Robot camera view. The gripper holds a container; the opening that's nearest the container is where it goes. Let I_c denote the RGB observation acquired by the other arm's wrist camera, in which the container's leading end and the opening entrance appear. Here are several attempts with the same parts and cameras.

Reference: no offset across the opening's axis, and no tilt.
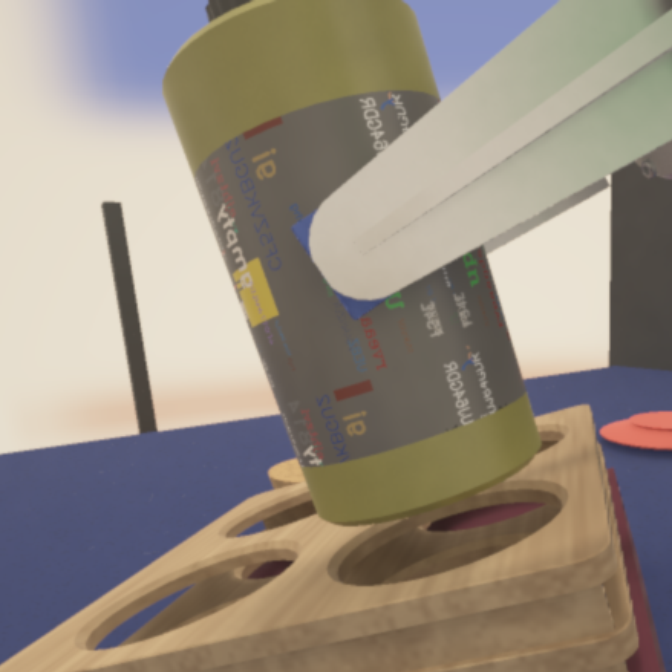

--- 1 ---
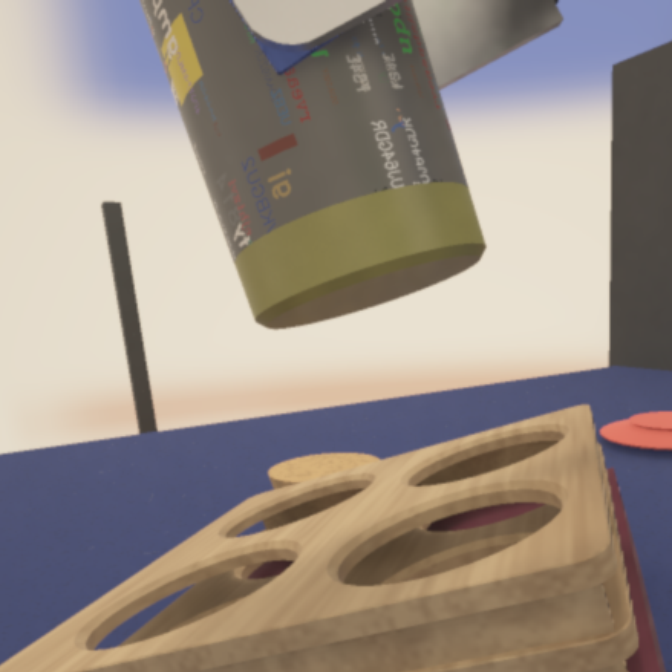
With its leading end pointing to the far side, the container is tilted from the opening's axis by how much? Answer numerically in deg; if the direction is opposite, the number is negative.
-3

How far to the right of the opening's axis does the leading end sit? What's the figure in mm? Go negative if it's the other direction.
+1.2
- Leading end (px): [374, 294]
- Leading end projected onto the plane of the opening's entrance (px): [449, 521]
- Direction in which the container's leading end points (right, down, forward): [0.31, 0.94, 0.14]

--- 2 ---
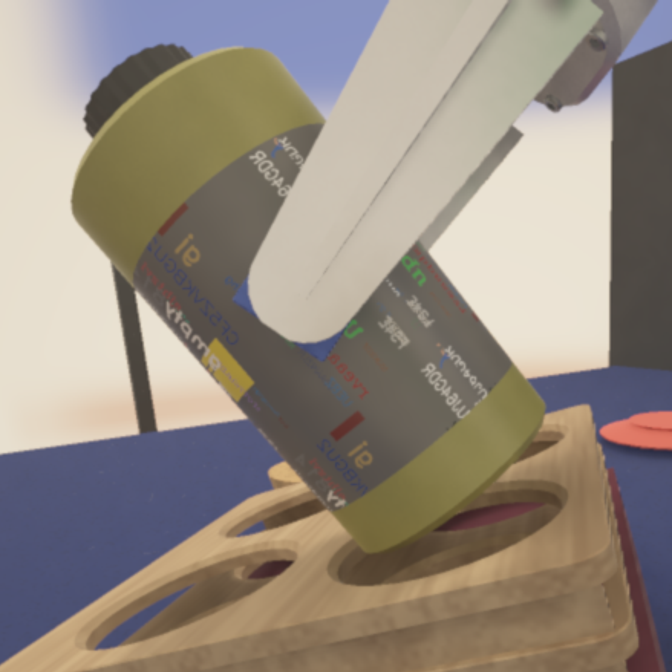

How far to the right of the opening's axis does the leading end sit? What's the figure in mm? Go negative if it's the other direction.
+6.2
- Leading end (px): [457, 480]
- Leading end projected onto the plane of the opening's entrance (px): [469, 517]
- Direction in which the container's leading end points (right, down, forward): [0.63, 0.76, 0.17]

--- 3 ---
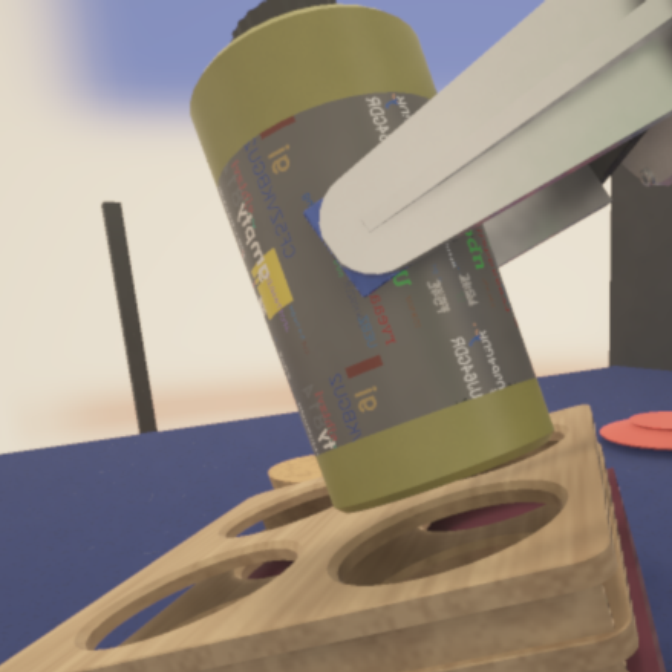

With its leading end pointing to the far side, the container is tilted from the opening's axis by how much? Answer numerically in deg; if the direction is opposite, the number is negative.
-8

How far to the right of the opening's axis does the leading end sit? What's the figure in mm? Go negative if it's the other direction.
+4.1
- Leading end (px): [446, 474]
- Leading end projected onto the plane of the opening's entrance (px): [461, 520]
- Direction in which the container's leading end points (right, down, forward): [0.34, 0.94, 0.05]

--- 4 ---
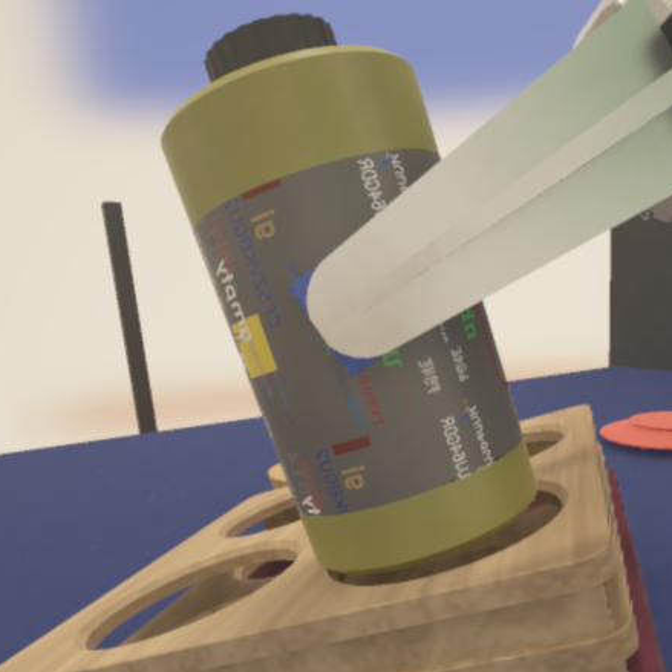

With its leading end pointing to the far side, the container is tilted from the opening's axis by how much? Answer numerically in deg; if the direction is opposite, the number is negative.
+1

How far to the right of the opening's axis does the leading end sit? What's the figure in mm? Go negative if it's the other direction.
-3.9
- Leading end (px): [428, 524]
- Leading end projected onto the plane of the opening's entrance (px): [431, 531]
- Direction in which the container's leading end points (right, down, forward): [0.30, 0.93, 0.20]

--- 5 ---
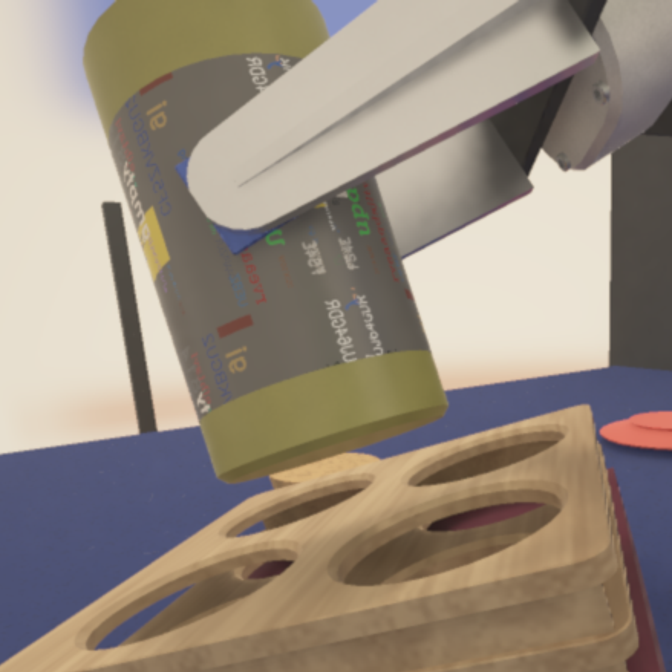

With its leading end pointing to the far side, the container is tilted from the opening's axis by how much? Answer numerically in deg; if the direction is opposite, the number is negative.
-10

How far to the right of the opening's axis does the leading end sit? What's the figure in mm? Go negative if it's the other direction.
-18.7
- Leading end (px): [338, 449]
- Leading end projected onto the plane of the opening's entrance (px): [374, 550]
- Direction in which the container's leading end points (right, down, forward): [0.31, 0.95, 0.01]

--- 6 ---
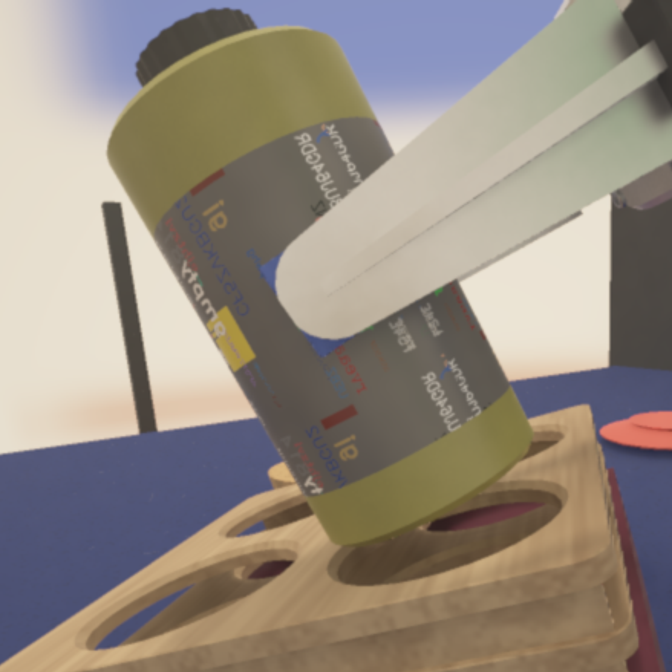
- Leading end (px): [434, 488]
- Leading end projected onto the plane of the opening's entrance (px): [445, 523]
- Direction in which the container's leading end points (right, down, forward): [0.46, 0.87, 0.19]

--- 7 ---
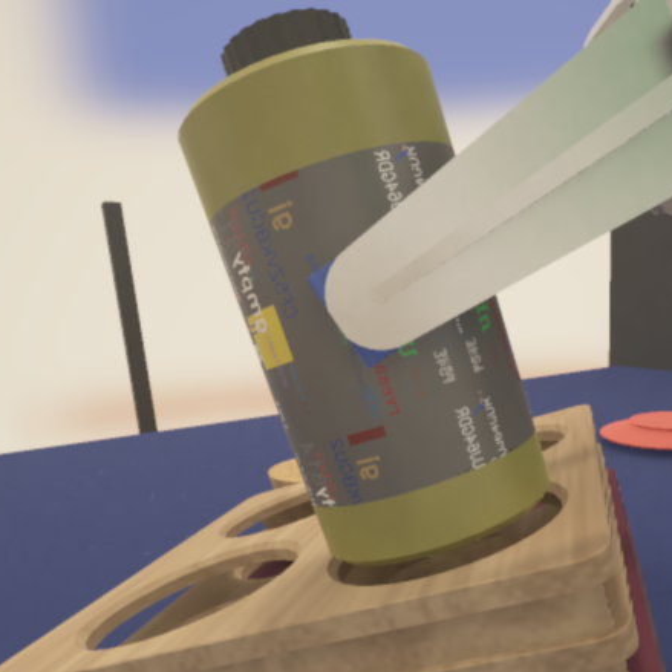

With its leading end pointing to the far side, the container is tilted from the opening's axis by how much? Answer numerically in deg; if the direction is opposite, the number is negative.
0

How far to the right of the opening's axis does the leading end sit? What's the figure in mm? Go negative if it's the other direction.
-0.5
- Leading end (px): [441, 517]
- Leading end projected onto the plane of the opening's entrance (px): [444, 526]
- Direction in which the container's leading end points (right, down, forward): [0.30, 0.93, 0.19]
